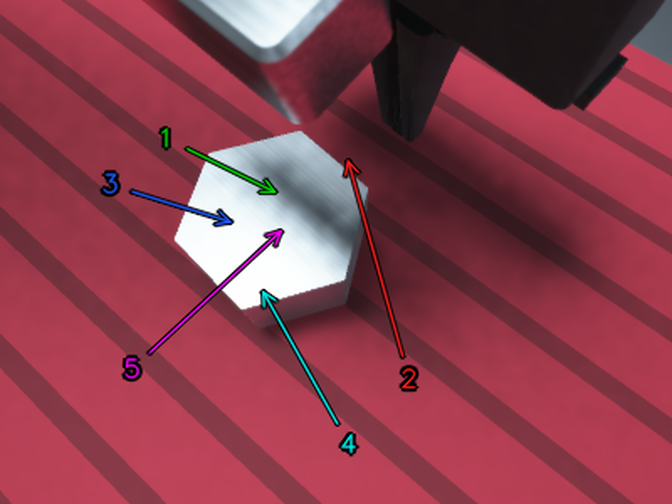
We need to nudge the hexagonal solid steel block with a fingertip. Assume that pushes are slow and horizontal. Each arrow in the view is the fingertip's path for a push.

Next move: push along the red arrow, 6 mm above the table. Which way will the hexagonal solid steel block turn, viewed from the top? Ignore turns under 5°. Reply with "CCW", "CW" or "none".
CCW
